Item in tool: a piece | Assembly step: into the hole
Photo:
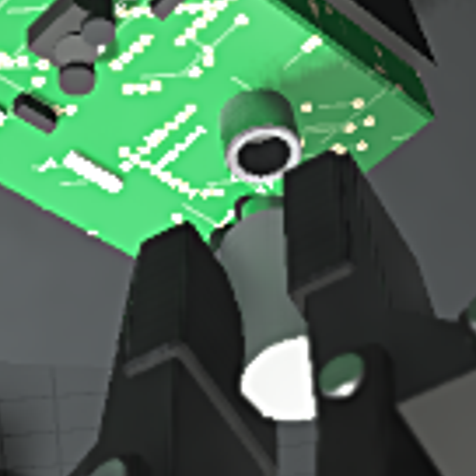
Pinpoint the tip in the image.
[265, 211]

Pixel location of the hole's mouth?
[264, 156]

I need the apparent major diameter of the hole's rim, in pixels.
54

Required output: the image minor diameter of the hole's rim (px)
39

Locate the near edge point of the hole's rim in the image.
[260, 136]

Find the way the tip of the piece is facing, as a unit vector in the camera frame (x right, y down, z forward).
[-0.13, -0.58, 0.81]

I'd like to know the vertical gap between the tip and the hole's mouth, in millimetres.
9.0

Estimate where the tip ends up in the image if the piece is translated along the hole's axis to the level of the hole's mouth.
[255, 165]

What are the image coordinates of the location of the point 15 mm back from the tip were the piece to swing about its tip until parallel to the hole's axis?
[282, 295]

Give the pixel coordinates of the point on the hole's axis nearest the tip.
[273, 201]

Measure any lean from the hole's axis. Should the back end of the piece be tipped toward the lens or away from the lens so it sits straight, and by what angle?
Away from the lens, 2.5°

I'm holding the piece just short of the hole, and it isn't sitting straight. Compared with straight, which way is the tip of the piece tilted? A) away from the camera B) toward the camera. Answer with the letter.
A
